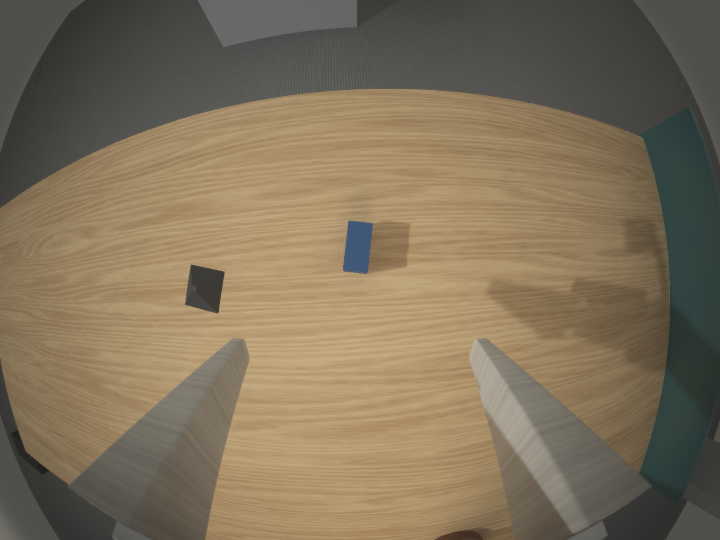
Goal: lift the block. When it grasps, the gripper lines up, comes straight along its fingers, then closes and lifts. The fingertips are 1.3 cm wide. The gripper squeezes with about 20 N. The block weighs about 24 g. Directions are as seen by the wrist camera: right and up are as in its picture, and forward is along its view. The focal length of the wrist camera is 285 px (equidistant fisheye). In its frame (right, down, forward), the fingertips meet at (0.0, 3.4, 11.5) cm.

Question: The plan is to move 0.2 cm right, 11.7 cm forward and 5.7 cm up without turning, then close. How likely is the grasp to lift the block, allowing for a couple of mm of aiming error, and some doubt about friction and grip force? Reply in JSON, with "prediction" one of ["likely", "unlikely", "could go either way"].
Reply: {"prediction": "could go either way"}

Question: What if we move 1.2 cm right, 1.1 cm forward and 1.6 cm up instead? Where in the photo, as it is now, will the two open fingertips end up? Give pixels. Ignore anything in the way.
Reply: (278, 310) and (487, 308)

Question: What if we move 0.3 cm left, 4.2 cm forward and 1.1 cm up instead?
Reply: (269, 309) and (440, 310)

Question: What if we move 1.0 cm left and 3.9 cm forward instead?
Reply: (256, 329) and (429, 330)

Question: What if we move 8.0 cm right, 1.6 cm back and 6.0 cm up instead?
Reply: (444, 198) and (618, 217)
